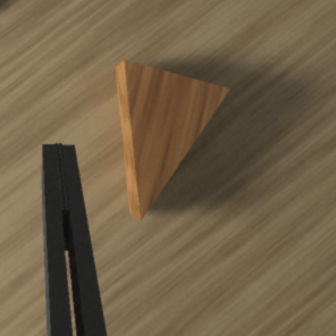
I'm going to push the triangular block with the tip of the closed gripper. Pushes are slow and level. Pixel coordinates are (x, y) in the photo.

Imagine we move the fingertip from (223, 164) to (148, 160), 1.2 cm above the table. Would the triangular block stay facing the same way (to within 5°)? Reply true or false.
false
